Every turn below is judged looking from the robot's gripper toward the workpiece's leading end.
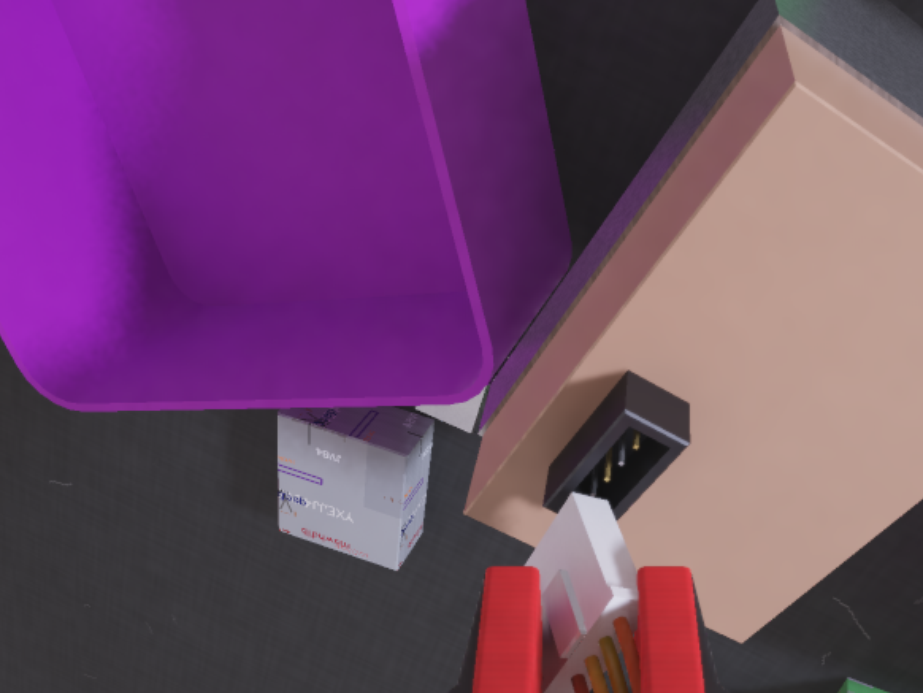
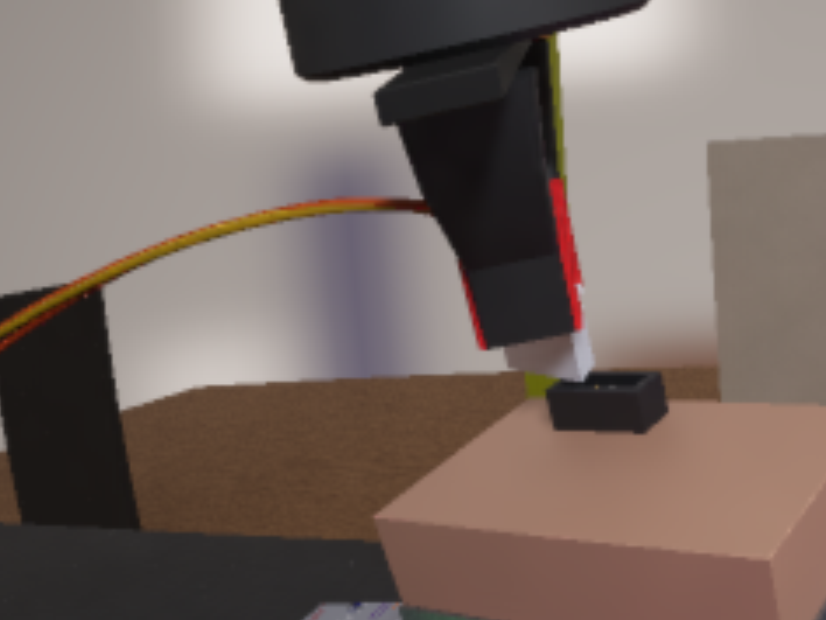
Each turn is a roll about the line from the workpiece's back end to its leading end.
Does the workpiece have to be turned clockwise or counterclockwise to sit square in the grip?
counterclockwise
